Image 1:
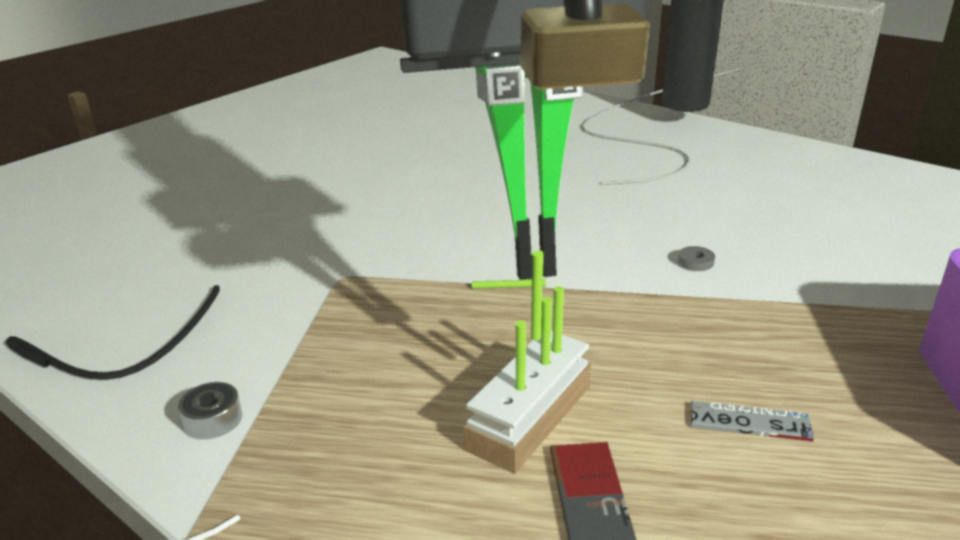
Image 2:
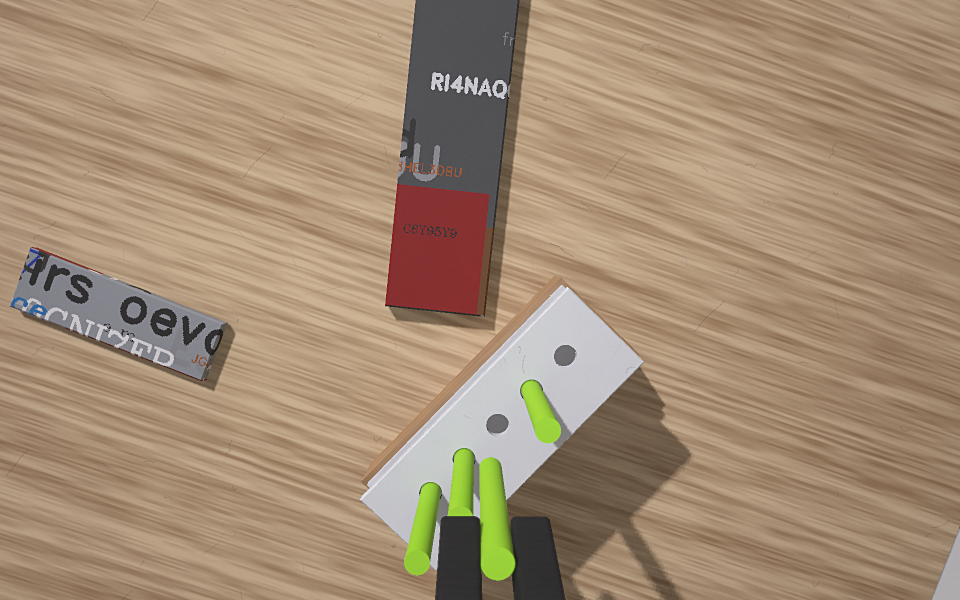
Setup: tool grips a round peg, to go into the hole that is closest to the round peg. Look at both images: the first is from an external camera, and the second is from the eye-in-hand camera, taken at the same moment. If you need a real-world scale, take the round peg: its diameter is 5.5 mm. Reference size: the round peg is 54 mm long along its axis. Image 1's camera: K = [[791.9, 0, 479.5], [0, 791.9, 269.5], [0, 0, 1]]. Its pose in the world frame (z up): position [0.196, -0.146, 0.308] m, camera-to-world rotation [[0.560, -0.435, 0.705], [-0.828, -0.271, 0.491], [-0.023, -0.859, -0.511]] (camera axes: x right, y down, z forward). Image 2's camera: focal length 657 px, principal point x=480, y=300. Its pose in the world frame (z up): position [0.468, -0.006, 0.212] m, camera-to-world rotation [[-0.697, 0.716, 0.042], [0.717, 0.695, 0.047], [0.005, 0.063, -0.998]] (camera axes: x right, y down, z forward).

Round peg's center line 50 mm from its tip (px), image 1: x=537, y=259
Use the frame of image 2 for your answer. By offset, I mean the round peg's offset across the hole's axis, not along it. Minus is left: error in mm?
-2.9 mm
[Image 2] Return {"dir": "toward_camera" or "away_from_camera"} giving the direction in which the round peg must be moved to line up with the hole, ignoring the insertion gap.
{"dir": "toward_camera"}
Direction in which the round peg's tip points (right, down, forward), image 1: [0.02, 0.84, 0.54]
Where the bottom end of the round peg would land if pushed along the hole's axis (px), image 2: x=488, y=444
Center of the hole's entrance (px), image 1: x=533, y=374
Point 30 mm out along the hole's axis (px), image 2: x=501, y=458
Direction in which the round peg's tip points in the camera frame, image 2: [-0.01, -0.03, 1.00]
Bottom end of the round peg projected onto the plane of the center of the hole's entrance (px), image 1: x=535, y=367
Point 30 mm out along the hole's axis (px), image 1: x=533, y=329
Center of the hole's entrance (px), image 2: x=497, y=425
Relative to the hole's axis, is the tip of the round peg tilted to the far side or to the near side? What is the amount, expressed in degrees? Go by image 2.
Far side, 2°
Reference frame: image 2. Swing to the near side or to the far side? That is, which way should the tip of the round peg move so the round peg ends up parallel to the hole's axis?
Near side
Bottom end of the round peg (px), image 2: x=490, y=468
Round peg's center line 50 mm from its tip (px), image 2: x=497, y=553
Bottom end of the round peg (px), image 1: x=535, y=337
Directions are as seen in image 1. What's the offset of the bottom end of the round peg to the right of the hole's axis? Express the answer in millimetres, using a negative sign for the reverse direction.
1.1
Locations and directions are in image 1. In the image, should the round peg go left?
Yes
